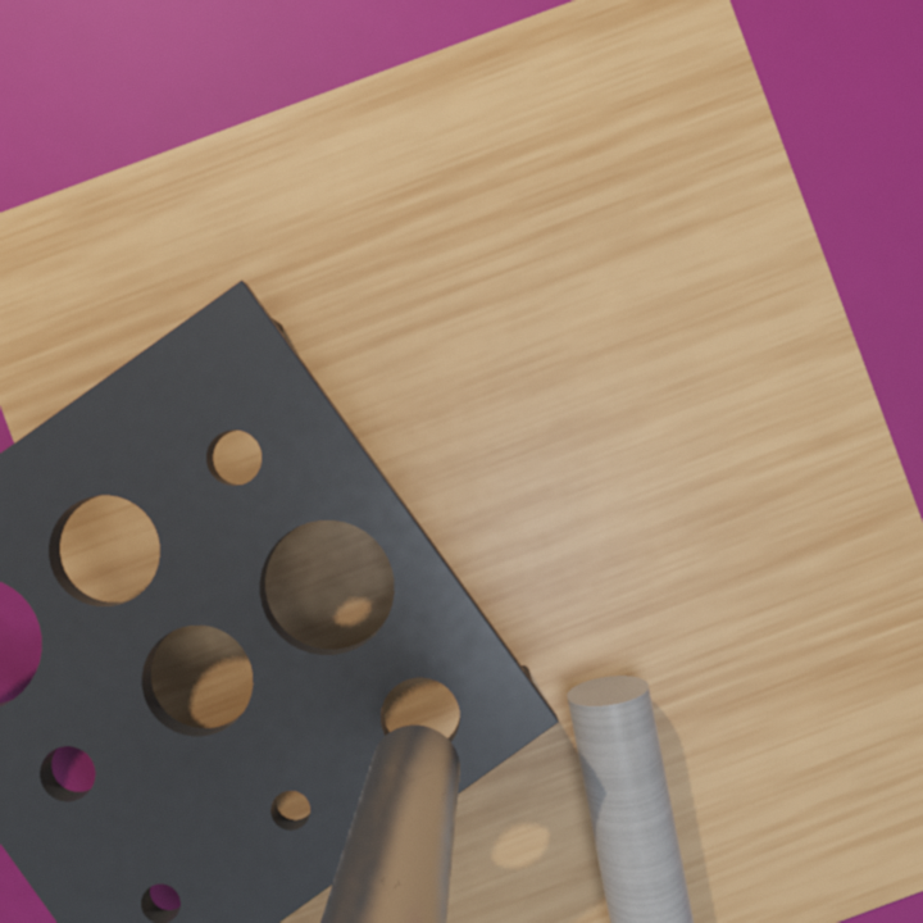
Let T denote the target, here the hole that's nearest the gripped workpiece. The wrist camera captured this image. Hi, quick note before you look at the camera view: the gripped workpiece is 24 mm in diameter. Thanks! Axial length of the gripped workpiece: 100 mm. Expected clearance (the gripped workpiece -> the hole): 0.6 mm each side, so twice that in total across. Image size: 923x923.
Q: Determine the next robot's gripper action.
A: Tilt the gripped workpiece's rear end 6.4 degrees closer to the camera, pivoting on its tip. Move the gripped workpiece 1 mm left and 1 mm closer to the camera. Then push it straight in.

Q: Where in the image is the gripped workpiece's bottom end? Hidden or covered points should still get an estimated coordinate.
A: (416, 764)

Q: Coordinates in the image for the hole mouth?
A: (420, 717)

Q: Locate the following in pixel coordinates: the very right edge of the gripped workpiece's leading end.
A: (454, 771)

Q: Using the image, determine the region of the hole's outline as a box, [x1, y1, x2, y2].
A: [380, 677, 459, 757]

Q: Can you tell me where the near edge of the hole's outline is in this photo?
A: (426, 678)

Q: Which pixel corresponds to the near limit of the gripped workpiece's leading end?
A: (422, 728)

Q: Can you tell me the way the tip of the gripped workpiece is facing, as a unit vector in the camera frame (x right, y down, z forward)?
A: [0.04, -0.11, 0.99]

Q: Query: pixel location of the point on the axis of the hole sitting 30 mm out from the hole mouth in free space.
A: (413, 756)

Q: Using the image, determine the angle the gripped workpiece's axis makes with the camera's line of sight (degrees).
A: 29.6 degrees

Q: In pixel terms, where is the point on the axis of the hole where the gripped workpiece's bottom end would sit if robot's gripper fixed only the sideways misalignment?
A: (412, 760)

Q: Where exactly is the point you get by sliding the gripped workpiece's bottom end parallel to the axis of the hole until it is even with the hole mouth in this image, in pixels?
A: (423, 720)

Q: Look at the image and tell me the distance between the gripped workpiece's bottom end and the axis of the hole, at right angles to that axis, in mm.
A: 1 mm
